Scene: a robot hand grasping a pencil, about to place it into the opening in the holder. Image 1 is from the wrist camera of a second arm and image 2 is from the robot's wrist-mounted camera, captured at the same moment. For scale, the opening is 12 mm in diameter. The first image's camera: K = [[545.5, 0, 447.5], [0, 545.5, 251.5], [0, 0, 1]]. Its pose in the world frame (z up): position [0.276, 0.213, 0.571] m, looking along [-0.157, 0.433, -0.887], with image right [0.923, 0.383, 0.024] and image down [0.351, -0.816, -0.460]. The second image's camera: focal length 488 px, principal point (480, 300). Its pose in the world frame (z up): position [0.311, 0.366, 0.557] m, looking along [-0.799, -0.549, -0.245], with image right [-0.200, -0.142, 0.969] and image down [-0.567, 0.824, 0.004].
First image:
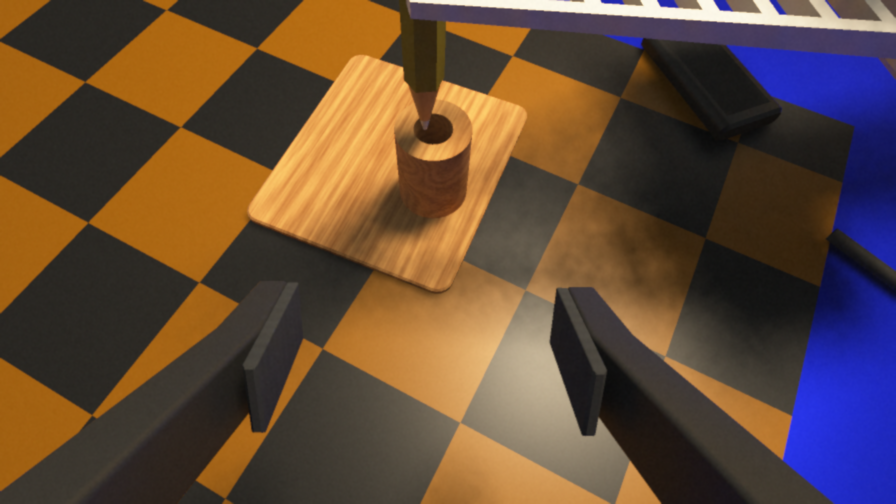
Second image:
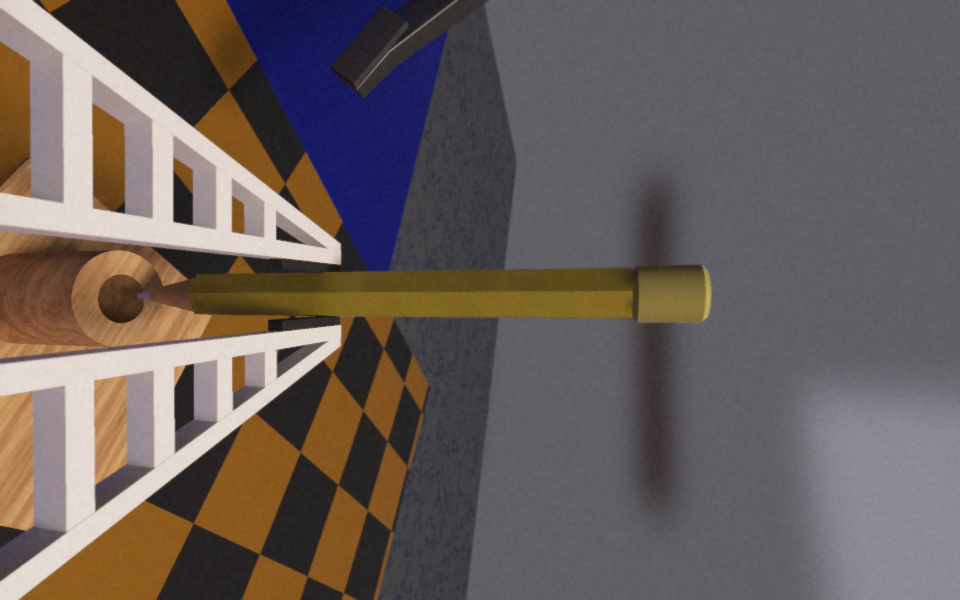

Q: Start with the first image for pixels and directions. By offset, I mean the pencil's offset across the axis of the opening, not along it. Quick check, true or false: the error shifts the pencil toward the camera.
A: True

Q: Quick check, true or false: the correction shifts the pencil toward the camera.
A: False

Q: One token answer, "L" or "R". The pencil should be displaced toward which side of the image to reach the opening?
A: R

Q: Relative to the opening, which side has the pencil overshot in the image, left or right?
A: Left

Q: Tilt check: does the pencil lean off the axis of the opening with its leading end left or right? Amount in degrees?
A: 0°

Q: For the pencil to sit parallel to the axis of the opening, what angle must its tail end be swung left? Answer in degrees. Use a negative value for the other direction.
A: 0
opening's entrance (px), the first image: (433, 128)
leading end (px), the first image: (424, 128)
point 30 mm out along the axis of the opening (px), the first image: (433, 50)
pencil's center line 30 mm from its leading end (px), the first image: (423, 48)
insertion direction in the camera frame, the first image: [-0.02, 0.46, 0.89]
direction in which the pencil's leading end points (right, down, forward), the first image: [-0.03, 0.46, 0.89]
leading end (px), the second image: (138, 295)
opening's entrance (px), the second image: (122, 298)
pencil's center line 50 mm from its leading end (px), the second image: (316, 294)
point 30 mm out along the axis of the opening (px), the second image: (225, 299)
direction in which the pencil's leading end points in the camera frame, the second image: [-0.97, 0.00, 0.25]
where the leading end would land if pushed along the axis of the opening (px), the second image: (132, 295)
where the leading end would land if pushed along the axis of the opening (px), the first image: (425, 132)

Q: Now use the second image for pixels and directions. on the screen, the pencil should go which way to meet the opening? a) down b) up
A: a

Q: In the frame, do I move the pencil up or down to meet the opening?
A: down
